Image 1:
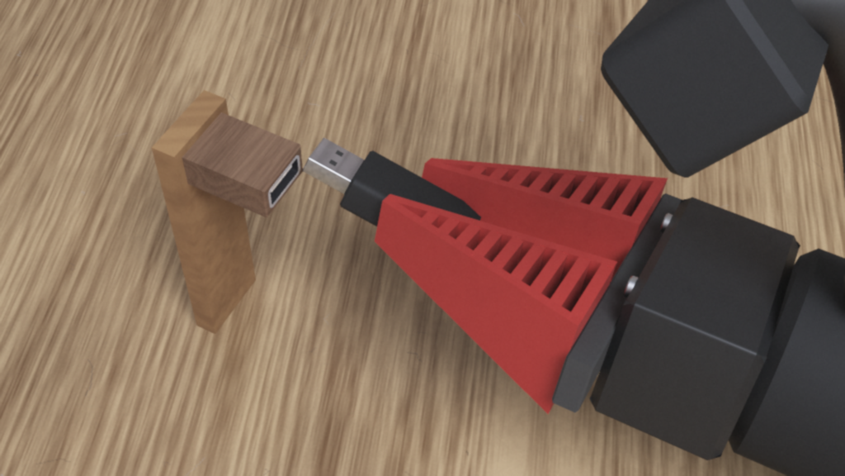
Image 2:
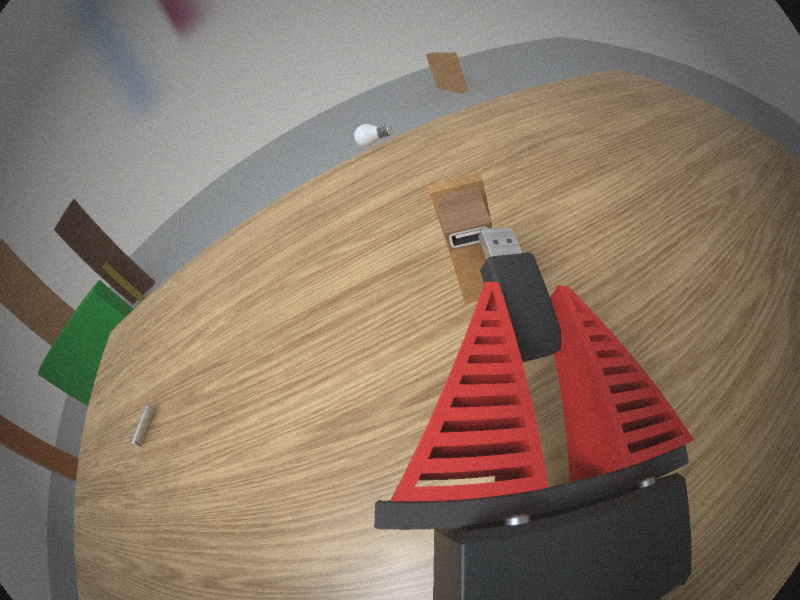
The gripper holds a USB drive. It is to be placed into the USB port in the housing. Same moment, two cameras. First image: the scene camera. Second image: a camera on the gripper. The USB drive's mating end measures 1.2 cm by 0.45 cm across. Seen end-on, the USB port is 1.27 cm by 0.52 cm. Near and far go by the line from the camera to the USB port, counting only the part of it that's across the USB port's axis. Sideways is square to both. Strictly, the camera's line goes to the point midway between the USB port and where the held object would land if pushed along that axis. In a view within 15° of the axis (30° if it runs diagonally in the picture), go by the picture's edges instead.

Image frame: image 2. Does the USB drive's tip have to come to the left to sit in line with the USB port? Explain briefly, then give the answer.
Leading end at (494, 231), USB port at (469, 237)
Gap along the axis ≈ 2.8 mm
Pushed straight in, it lands at (493, 226)
Its miss has a component of 26.0 px to the right
Scale that way ≈ 2.75 px/mm
Offset = 26.0 / 2.75 = 9.5 mm
Answer: yes

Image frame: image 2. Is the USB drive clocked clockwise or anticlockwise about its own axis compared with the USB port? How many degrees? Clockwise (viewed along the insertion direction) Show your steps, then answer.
Across its leading end, its midline runs from (479, 232) to (509, 230)
Matched to the USB port, that would run from (478, 236) to (510, 226)
So it's rolled about 22° clockwise
Answer: 22° clockwise

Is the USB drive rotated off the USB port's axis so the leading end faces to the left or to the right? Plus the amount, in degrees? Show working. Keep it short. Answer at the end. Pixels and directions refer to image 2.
Leading end at (494, 231)
30 mm back along its center line: (523, 311)
If it were straight, that would be at (516, 300)
The difference has a component of 6.6 px to the right
At about 3.29 px/mm, that's 6.6 / 3.29 = 2.0 mm
Its rear end leans asin(2.0 / 30) = 4° that way, so its leading end points to the left
Answer: 4° left

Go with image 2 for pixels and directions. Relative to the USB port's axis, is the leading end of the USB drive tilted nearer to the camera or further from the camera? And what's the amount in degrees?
18° nearer

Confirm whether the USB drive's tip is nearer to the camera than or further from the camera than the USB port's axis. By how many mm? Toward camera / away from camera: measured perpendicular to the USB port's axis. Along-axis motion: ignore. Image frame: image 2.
1.9 mm nearer
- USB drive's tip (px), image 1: (312, 153)
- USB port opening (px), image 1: (284, 181)
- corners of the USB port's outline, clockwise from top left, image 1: (297, 157), (298, 171), (271, 205), (269, 191)
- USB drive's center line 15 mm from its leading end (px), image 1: (365, 182)
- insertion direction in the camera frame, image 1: [-0.89, -0.37, 0.26]
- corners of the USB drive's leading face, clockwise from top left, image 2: (481, 228), (511, 226), (507, 234), (477, 236)
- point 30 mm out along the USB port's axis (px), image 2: (483, 303)
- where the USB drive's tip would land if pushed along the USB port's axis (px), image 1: (303, 150)

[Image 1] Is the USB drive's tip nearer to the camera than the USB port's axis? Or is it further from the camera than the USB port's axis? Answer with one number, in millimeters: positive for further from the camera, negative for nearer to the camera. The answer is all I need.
3.5

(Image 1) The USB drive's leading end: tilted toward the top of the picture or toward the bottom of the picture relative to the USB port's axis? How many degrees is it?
6° up

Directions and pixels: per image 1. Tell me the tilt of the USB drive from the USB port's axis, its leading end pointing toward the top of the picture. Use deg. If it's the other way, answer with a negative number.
6
